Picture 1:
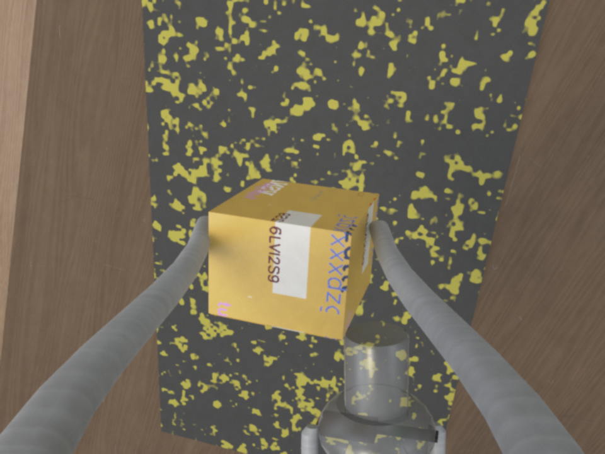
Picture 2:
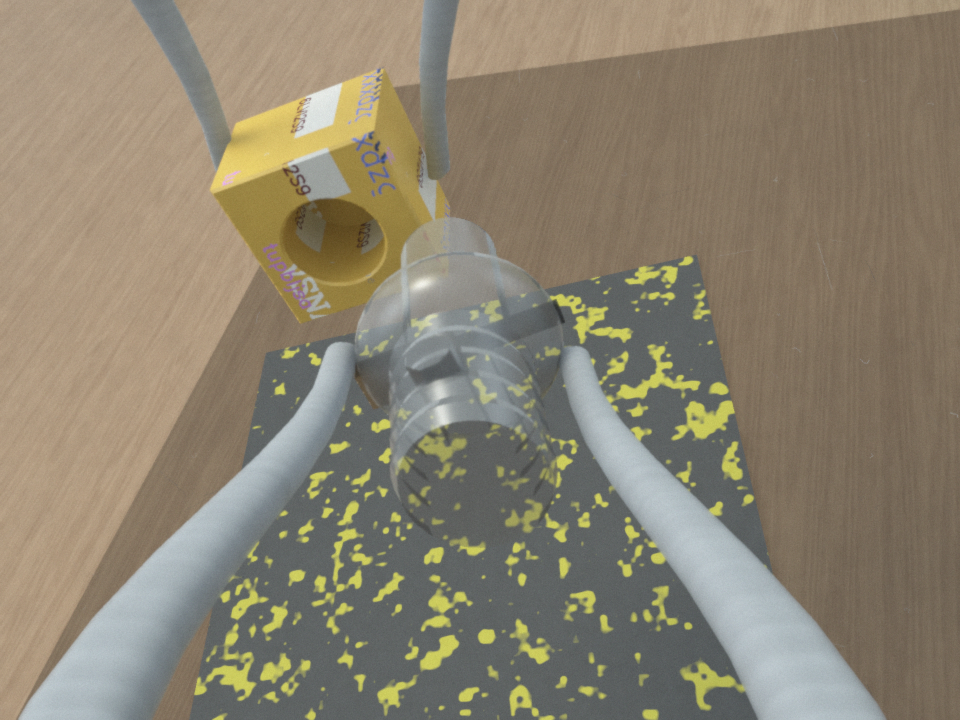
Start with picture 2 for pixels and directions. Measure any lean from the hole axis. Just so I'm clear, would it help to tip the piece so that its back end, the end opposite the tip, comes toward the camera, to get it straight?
No

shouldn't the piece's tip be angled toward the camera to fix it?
yes

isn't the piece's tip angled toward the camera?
no

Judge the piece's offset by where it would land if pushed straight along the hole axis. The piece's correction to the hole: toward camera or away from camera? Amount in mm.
Away from camera, 7.4 mm.

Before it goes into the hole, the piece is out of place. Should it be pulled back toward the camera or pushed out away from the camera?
Pushed out

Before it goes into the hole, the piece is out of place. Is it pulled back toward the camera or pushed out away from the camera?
Pulled back

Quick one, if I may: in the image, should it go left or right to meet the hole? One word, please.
left

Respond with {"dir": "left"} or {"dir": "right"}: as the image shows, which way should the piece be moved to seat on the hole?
{"dir": "left"}

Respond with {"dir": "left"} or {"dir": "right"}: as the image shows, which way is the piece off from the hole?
{"dir": "right"}

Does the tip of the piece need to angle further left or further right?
Further right

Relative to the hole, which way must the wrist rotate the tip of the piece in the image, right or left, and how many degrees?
Right, 3 degrees
